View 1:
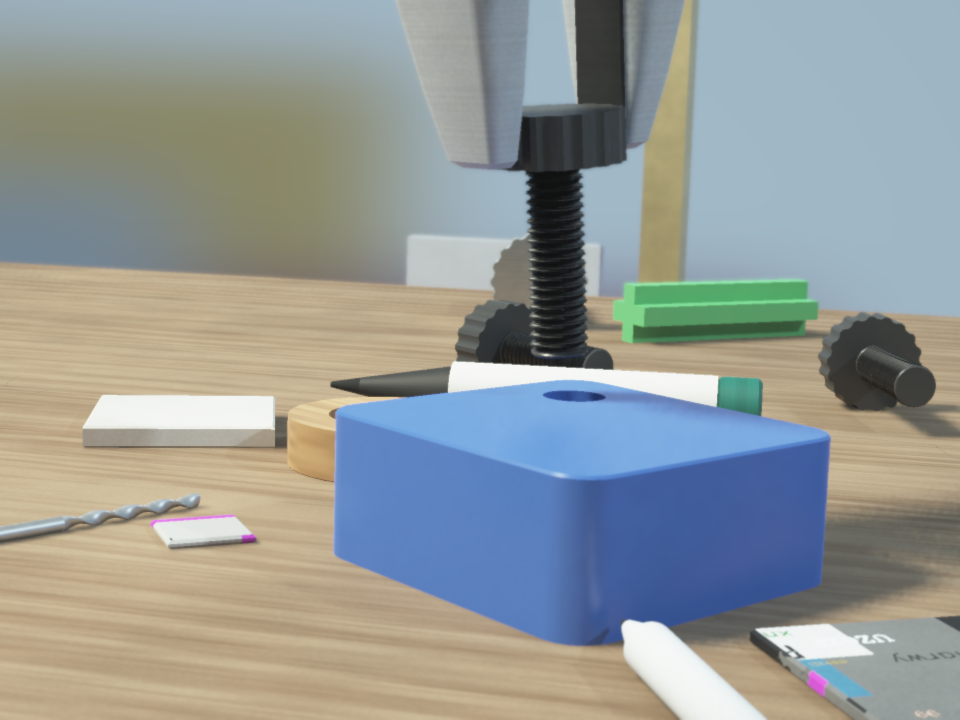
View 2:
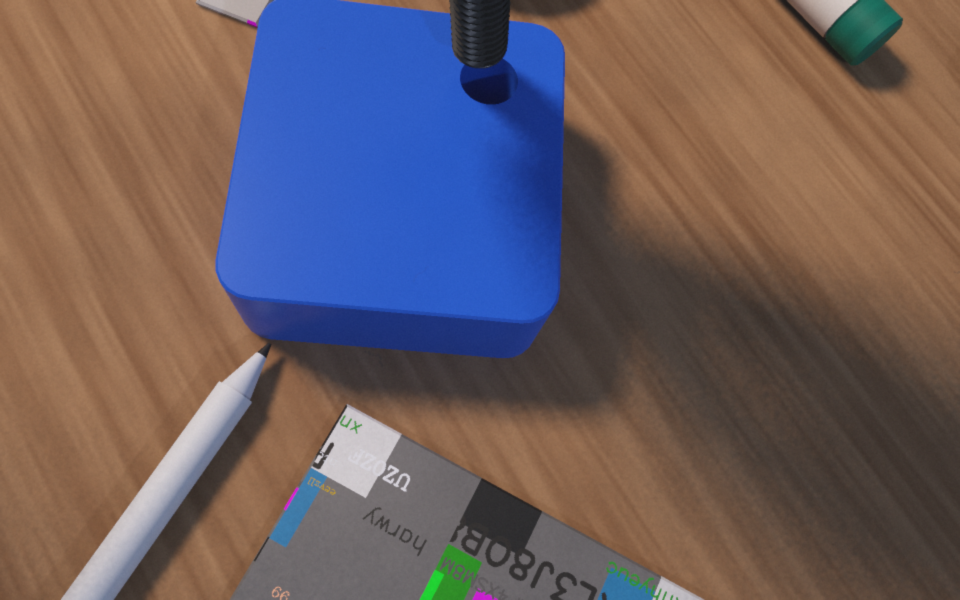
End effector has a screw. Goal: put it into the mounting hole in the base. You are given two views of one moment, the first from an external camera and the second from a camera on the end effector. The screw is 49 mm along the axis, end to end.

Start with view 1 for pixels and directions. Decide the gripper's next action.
Tilt the screw's top 4° to the right and 5° further from the camera, pivoting on its leading end. Shift the screw 3 mm to the right and 1 mm further from the camera. Then slide it straight in.
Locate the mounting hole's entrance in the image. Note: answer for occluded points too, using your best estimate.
(574, 396)
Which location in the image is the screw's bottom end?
(559, 352)
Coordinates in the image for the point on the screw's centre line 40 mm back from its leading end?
(553, 155)
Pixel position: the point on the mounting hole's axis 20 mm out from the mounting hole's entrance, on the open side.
(578, 298)
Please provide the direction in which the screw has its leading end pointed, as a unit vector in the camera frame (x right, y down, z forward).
[0.04, 0.97, 0.23]
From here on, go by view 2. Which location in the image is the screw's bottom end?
(480, 46)
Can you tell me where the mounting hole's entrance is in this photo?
(489, 79)
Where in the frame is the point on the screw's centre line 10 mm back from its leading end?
(480, 14)
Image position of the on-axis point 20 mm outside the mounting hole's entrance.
(501, 19)
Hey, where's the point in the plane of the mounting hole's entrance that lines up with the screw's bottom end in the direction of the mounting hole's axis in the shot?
(475, 71)
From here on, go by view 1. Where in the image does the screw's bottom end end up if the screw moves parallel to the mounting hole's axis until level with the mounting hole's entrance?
(558, 396)
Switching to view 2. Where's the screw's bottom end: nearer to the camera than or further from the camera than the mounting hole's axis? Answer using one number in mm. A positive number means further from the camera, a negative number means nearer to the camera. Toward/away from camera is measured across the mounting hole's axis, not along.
+1
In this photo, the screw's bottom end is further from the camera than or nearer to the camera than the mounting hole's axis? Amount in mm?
further, 1 mm
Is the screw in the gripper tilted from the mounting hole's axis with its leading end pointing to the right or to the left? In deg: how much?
right, 6°
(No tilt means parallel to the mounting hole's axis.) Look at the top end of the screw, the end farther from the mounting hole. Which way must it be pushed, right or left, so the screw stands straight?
Right
